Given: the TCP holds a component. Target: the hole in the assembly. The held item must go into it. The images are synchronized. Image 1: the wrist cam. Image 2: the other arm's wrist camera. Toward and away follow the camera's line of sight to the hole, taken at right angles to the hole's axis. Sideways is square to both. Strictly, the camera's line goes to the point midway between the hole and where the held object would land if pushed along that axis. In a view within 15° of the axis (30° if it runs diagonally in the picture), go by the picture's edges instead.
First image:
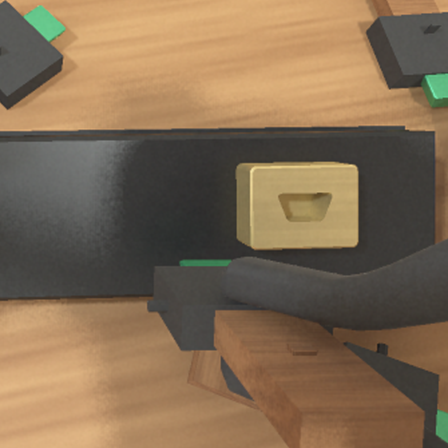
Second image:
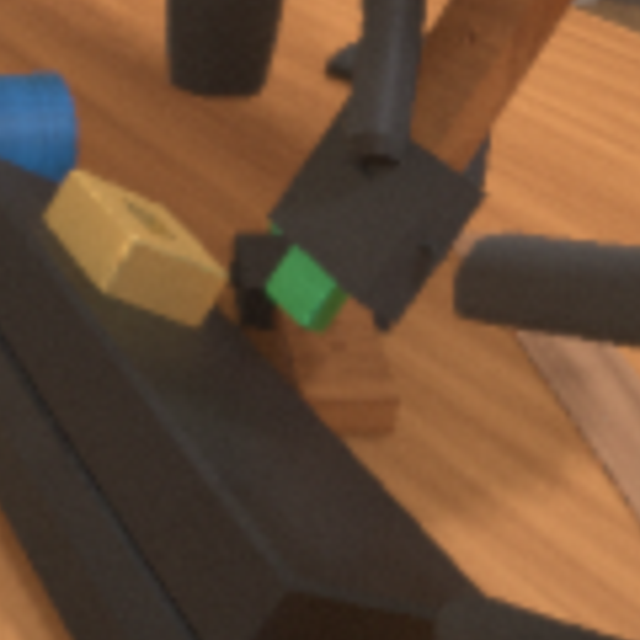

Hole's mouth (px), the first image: (305,207)
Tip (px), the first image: (205,273)
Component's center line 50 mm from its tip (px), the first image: (337,411)
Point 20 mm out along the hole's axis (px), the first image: (361,225)
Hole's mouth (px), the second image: (149,220)
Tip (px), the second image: (296,314)
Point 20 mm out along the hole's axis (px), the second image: (227,90)
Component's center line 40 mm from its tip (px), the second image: (479,48)
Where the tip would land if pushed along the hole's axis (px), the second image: (291,323)
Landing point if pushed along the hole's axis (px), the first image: (203,271)
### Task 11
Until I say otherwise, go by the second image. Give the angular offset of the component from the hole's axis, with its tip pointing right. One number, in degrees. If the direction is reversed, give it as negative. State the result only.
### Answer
-3
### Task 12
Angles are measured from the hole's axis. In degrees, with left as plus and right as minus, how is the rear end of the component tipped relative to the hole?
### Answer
-3°
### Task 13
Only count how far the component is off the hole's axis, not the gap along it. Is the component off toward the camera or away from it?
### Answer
toward
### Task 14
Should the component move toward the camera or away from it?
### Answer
away
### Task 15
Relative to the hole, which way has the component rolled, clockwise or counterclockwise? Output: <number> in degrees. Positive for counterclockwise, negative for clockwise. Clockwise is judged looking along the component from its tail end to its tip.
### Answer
-1
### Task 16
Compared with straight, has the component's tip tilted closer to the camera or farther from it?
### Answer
Closer to the camera.
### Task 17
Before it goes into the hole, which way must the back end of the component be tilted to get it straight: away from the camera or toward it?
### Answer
The back end must be tilted 2° toward the camera.
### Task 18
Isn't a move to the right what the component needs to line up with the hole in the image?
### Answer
No
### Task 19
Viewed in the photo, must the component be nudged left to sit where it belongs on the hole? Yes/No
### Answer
Yes
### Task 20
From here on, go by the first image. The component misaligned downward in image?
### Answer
Yes
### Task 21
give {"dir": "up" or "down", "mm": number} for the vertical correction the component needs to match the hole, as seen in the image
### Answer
{"dir": "up", "mm": 20.6}
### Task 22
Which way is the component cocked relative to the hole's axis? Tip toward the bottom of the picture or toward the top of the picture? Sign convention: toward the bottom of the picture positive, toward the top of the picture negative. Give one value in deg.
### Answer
-4
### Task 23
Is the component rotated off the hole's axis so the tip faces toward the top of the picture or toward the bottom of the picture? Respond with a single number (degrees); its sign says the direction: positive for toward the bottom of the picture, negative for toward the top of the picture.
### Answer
-4
